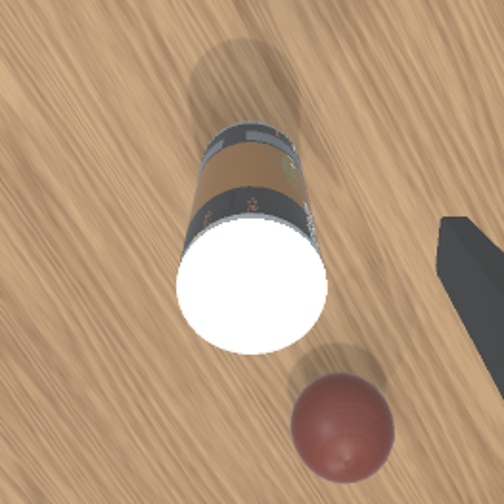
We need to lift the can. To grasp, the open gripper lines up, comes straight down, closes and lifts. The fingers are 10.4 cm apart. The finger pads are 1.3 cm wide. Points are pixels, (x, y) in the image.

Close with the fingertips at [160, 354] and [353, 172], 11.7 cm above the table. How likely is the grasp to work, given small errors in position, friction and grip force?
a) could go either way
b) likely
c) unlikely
b
